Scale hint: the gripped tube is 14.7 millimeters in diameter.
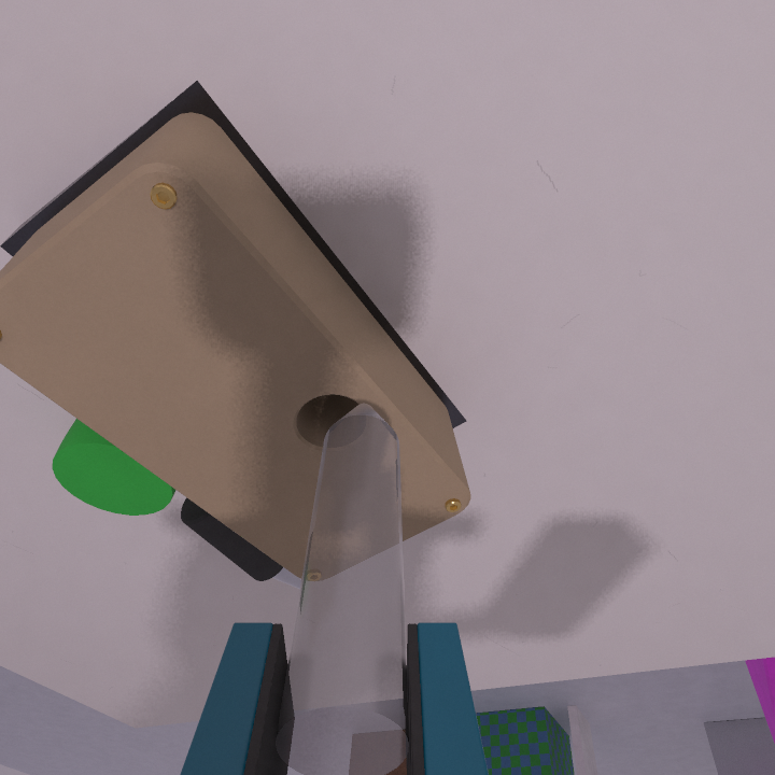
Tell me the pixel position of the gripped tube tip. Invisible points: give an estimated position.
(363, 410)

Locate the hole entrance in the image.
(331, 424)

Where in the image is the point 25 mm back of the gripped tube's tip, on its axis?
(359, 486)

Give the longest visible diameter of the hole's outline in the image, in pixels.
70

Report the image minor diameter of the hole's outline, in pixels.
53

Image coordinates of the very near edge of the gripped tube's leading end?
(363, 403)

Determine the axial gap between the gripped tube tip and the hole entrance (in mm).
3.8

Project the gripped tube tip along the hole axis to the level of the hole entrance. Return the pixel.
(362, 399)

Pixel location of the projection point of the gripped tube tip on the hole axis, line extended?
(332, 435)

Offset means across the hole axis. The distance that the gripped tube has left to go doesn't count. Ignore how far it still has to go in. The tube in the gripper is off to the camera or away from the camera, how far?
To the camera, 6.3 mm.

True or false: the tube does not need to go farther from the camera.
False

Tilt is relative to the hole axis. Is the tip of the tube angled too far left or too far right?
Too far right

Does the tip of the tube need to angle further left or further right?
Further left

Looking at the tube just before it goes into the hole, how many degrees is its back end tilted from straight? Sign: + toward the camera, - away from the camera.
+8°

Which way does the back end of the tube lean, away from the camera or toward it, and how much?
Toward the camera, 8 degrees.
